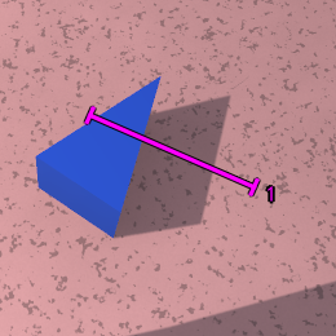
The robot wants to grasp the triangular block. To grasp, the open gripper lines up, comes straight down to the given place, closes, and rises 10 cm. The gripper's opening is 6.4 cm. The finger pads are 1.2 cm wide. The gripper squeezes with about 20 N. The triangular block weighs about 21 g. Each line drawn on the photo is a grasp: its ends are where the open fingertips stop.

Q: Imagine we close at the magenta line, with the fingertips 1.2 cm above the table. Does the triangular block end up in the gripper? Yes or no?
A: Yes
